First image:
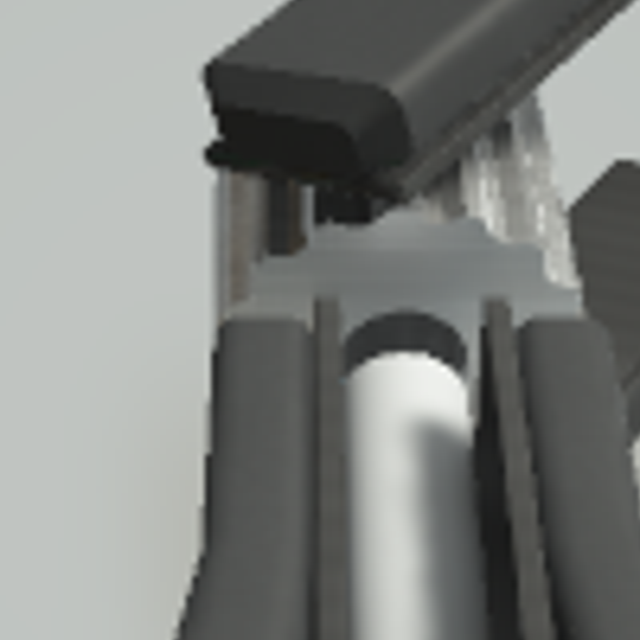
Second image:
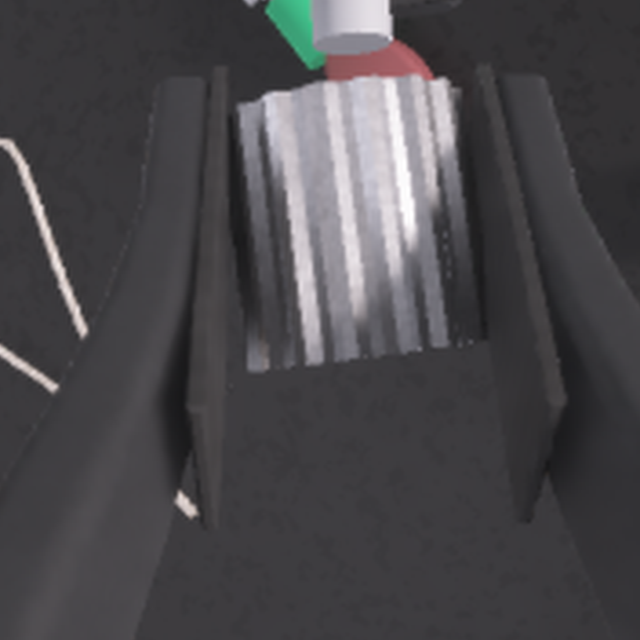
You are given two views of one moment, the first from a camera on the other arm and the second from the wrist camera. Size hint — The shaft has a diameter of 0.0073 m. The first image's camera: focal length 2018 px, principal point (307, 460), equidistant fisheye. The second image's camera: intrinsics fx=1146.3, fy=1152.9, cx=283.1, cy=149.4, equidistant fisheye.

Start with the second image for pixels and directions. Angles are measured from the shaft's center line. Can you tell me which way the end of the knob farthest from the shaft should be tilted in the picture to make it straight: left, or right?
Left
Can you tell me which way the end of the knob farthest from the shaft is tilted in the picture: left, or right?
Right
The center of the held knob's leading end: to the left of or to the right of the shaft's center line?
Left
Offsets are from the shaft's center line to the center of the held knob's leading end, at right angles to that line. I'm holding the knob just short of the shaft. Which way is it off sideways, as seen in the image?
Left.
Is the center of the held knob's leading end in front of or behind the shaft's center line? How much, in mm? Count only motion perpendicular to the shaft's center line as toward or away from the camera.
0 mm
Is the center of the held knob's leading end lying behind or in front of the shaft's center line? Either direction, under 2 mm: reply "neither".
neither
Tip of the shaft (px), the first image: (402, 405)
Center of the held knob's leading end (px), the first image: (402, 360)
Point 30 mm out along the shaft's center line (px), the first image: (385, 131)
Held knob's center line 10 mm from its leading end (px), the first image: (393, 256)
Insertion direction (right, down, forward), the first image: [0.00, 0.64, -0.77]
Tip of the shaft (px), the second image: (352, 43)
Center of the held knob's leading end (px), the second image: (340, 108)
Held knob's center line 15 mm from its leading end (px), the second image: (362, 272)
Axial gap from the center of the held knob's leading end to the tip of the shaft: 6 mm
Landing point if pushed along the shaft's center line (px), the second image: (336, 44)
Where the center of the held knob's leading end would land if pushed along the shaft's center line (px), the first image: (406, 425)
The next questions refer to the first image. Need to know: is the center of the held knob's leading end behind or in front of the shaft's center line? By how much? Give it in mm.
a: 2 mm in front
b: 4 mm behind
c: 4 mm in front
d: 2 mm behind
d
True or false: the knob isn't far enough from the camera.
False
